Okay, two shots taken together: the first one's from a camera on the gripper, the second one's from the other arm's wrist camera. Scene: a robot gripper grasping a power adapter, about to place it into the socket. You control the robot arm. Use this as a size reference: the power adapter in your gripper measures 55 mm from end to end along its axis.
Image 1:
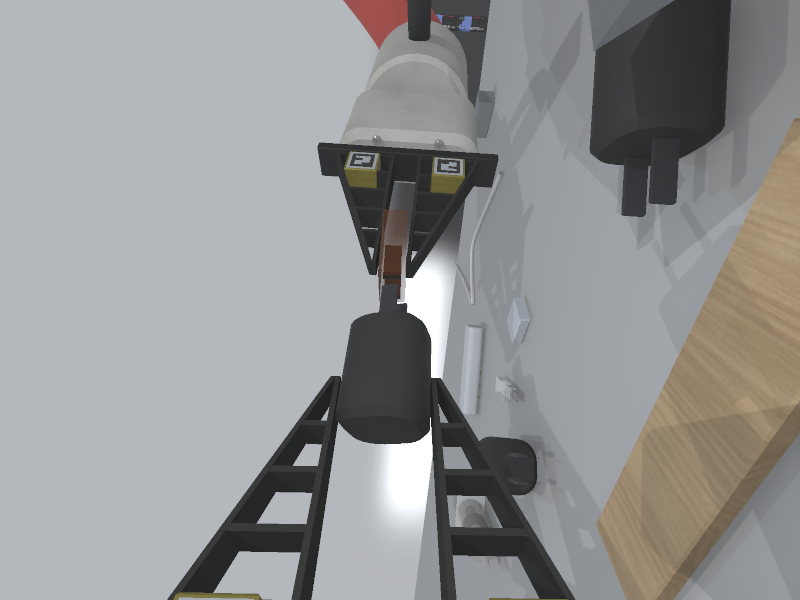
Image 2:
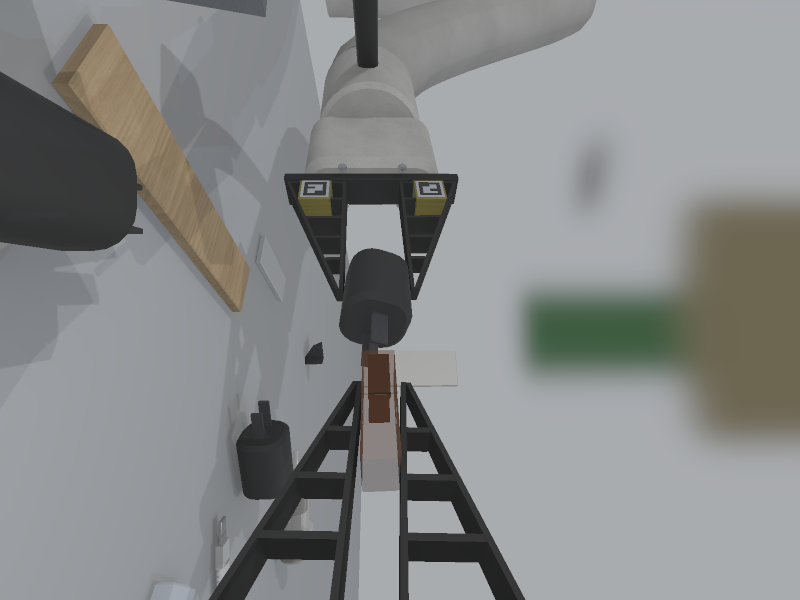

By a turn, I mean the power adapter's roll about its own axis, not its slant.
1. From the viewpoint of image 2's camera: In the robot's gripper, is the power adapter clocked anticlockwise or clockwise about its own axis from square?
clockwise
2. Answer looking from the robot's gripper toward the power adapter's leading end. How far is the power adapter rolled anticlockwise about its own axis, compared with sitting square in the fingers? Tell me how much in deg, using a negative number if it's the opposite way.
18
